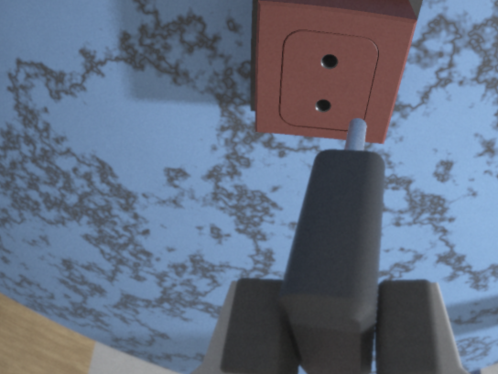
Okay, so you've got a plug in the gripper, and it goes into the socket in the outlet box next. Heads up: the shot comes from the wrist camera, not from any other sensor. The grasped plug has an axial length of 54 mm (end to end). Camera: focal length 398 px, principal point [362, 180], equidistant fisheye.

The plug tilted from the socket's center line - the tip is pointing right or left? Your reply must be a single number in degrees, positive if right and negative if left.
+7

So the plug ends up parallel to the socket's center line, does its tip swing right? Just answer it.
no

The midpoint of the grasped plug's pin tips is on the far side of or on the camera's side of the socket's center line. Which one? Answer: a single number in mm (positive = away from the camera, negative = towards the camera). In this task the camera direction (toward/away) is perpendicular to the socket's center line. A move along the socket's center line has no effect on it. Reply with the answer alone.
-6.9

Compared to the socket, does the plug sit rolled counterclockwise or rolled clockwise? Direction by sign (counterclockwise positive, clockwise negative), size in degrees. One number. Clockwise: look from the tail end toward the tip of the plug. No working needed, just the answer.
+10

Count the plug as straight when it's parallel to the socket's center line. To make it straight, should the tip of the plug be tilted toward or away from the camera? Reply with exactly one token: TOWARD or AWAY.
TOWARD

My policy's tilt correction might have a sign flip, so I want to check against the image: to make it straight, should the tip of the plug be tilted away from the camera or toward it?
The tip should be tilted toward the camera.

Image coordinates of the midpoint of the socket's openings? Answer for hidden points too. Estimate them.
[326, 84]

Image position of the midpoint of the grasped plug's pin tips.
[357, 154]

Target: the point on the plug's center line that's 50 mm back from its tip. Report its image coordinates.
[332, 332]

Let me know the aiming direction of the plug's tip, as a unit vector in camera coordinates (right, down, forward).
[0.08, -0.67, 0.74]

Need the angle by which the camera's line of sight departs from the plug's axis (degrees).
39°

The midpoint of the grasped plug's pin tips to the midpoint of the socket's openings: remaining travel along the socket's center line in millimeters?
45.3 mm

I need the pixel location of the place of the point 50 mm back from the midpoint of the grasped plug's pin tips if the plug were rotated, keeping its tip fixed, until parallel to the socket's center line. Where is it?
[368, 340]

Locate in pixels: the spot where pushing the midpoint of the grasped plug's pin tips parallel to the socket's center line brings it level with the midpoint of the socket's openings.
[353, 67]
